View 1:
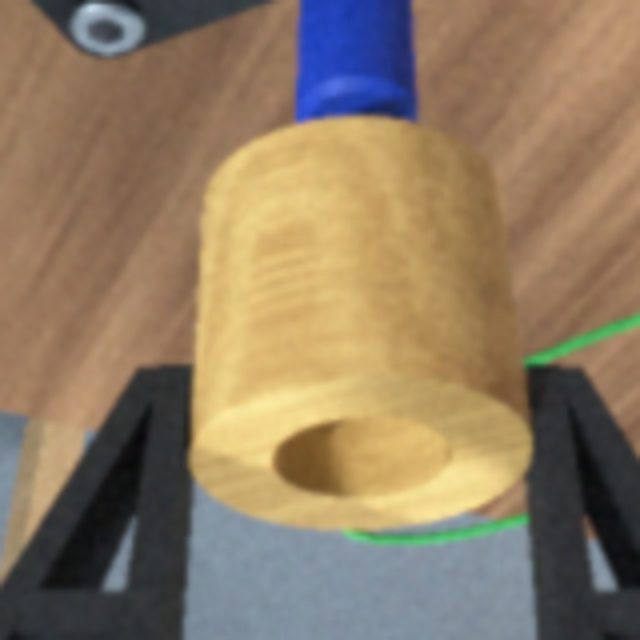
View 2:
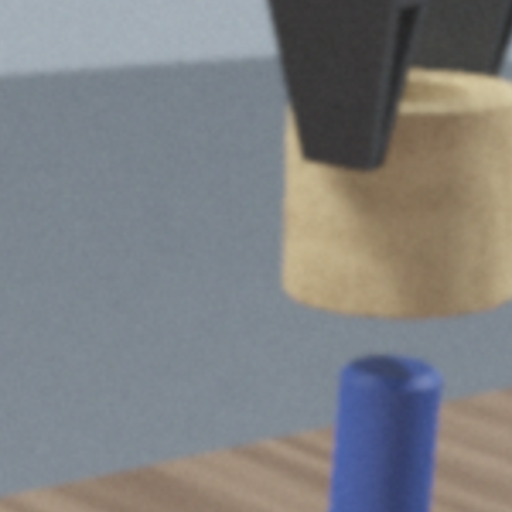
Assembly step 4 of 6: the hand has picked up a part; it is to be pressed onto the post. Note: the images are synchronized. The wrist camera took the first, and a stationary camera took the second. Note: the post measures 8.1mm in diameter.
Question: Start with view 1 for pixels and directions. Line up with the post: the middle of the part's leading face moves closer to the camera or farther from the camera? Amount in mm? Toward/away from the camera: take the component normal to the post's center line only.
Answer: farther, 0.1 mm
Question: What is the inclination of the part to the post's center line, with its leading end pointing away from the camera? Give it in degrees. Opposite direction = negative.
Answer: -2.8
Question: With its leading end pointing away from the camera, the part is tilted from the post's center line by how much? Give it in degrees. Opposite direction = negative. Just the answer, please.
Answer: -2.8
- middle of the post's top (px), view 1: (357, 125)
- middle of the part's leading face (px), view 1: (352, 203)
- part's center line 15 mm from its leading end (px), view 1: (361, 443)
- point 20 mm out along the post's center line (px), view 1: (359, 415)
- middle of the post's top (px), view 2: (392, 366)
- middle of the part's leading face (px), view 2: (401, 288)
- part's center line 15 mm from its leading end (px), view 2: (407, 101)
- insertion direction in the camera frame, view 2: [-0.10, 0.99, 0.12]
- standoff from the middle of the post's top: 6.3 mm
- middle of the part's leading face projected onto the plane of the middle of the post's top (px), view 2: (394, 365)
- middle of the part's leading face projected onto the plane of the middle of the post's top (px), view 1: (352, 124)
